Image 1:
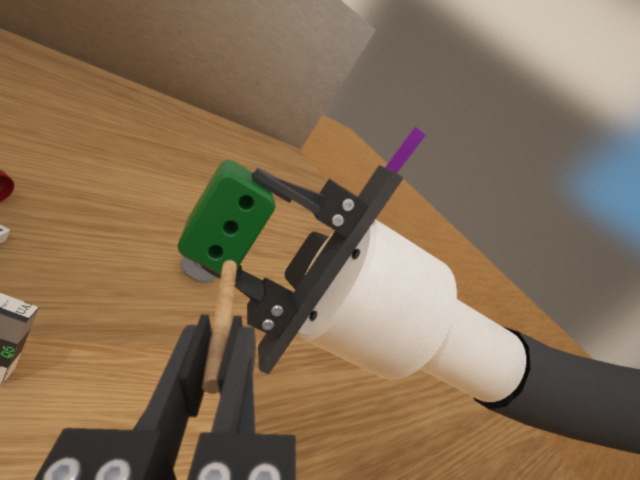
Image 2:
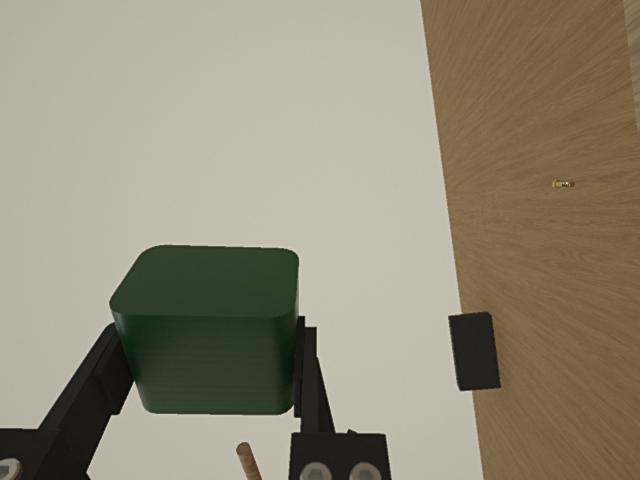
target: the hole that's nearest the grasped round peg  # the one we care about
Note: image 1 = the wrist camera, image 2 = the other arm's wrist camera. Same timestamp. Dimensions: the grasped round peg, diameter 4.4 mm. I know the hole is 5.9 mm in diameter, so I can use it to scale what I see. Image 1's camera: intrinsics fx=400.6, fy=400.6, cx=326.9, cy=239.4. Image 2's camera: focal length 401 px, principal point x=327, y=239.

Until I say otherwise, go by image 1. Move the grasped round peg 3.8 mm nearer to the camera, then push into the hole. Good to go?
Not yet. Tilt the grasped round peg's back end 3 degrees to the right and 8 degrees nearer to the camera, pivoting on its tip. Then make that move, and slide it straight in.
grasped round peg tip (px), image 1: x=229, y=266
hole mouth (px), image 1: x=230, y=228
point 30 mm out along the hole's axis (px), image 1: x=229, y=255
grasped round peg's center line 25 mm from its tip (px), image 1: x=223, y=312
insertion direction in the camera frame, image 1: [-0.21, -0.33, 0.92]
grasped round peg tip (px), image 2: x=243, y=448
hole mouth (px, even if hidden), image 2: x=224, y=380
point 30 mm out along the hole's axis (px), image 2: x=233, y=442
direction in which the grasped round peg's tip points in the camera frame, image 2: [-0.11, -0.85, -0.52]
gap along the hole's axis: 30.0 mm
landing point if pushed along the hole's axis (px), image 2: x=235, y=386
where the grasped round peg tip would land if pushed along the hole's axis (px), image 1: x=230, y=237
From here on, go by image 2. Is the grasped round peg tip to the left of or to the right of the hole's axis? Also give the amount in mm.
2.6 mm right
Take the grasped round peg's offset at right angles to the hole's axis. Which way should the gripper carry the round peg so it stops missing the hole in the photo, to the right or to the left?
It should carry it to the left.
